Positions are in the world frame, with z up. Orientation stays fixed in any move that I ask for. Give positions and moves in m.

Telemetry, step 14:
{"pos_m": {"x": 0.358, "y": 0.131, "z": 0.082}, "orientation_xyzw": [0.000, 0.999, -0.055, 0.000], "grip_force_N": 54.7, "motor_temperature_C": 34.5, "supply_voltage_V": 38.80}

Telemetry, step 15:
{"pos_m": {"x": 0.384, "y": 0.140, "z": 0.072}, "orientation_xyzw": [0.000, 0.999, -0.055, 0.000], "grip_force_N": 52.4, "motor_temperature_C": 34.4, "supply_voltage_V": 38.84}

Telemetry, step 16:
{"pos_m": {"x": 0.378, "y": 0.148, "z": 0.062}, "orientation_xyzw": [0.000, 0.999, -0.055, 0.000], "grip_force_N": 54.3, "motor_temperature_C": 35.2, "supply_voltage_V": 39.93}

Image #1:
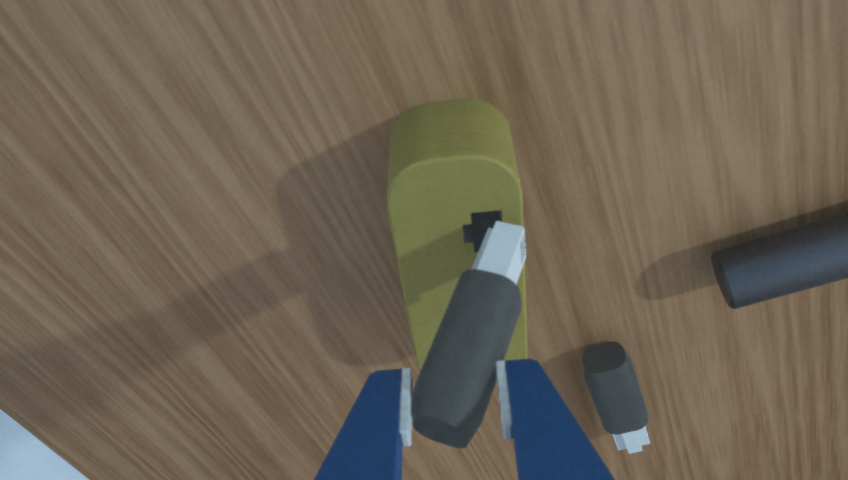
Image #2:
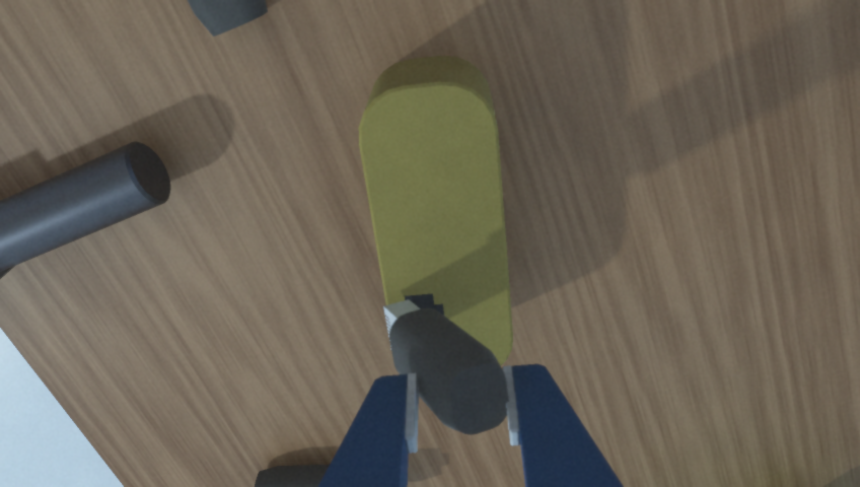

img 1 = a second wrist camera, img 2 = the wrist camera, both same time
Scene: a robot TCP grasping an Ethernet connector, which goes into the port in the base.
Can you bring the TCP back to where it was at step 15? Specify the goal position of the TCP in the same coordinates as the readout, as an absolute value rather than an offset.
{"x": 0.384, "y": 0.140, "z": 0.072}
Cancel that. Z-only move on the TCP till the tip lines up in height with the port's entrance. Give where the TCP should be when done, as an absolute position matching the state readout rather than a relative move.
{"x": 0.378, "y": 0.148, "z": 0.059}
